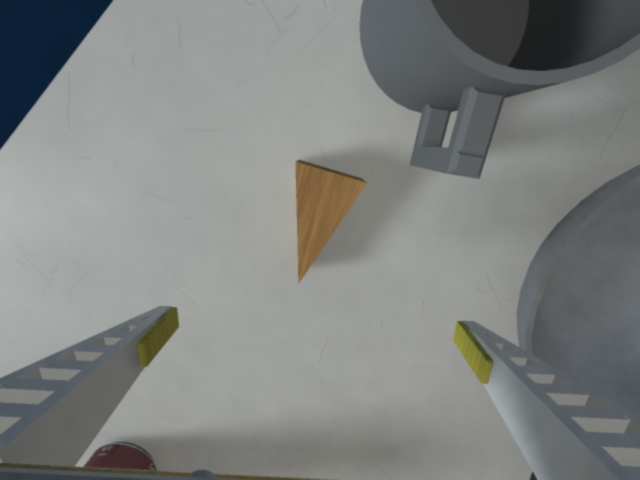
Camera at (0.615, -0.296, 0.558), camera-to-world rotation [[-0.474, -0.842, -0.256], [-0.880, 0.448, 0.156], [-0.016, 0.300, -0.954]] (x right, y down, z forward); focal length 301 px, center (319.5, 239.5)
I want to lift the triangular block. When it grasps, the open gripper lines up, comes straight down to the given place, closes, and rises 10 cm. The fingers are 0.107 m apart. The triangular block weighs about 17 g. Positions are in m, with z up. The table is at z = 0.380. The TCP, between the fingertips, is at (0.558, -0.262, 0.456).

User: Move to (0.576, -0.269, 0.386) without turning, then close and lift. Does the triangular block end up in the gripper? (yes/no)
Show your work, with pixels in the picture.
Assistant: Open fingertips: (226, 223) and (406, 232)
Their height above the table: 0.006 m
Way in: clear.
The fingers overlap it by 0.017 m from their tips.
Width at the pads: 0.019 m
Once gripped, the pads press on it about 15° from head-on.
Weight: about 17 g
Center of mass: (320, 208), 0.013 m horizontally from the middle of where it's gripped
The pads can hold that.
Answer: yes

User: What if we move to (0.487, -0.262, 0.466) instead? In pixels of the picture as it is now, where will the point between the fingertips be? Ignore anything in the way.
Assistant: (397, 468)

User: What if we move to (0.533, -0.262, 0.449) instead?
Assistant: (344, 358)

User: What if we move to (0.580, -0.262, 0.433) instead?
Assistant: (294, 254)

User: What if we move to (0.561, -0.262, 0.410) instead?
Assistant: (316, 271)

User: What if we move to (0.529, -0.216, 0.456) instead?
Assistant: (255, 418)

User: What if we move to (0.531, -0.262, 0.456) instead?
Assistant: (347, 373)

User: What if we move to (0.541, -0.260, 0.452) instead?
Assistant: (332, 350)
